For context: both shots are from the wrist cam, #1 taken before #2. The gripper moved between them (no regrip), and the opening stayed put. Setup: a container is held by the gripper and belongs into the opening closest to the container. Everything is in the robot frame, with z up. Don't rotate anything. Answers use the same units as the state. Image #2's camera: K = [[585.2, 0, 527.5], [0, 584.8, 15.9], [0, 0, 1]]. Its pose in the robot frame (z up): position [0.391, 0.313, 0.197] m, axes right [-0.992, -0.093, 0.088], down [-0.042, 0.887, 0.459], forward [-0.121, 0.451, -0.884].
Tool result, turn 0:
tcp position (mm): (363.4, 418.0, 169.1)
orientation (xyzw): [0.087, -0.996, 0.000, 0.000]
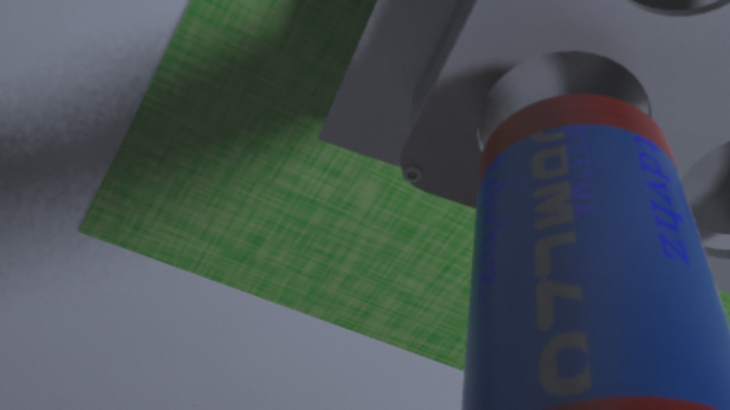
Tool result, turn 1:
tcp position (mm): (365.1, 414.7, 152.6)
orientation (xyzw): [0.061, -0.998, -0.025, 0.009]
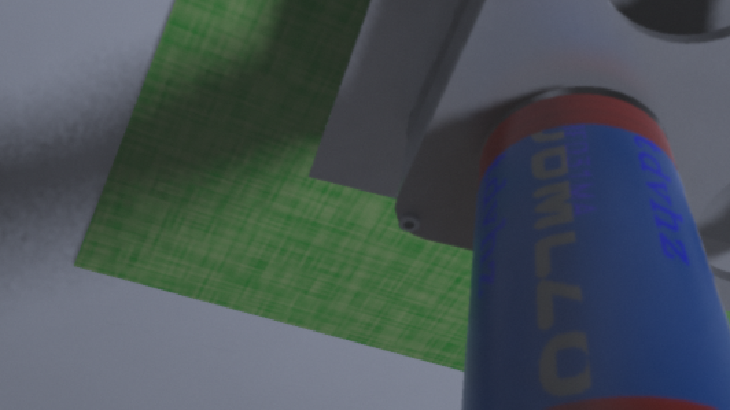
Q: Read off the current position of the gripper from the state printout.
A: (365.1, 414.7, 152.6)
